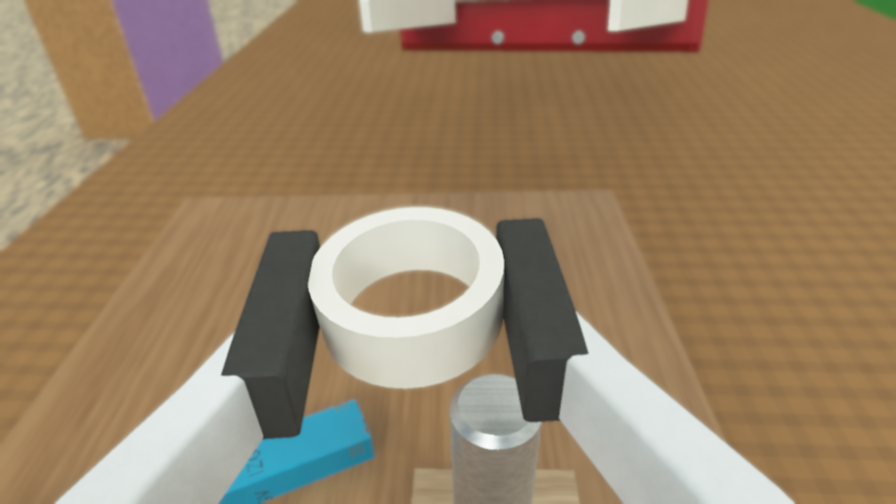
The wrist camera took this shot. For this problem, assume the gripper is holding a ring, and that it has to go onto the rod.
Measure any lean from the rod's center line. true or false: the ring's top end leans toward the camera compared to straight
true
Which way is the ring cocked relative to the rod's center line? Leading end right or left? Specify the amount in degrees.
Right, 2.1°
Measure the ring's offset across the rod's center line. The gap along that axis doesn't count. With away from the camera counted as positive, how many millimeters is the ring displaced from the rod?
2.5 mm
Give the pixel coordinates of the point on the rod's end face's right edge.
(533, 402)
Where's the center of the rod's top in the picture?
(496, 403)
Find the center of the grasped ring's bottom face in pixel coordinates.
(413, 315)
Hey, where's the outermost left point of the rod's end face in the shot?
(458, 404)
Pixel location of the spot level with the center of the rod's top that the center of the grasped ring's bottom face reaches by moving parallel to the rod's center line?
(420, 397)
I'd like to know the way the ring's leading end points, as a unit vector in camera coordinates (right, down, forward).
[0.06, 0.77, 0.64]
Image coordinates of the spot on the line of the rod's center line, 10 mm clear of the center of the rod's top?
(497, 374)
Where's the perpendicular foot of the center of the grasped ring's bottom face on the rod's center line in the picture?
(499, 321)
